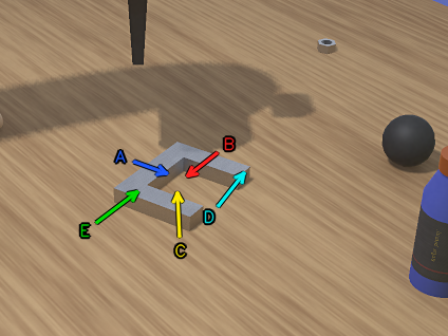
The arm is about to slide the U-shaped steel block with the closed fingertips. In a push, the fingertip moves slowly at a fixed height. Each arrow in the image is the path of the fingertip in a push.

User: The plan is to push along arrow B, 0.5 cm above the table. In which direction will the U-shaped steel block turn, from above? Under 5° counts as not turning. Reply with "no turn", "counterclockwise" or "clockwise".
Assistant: no turn
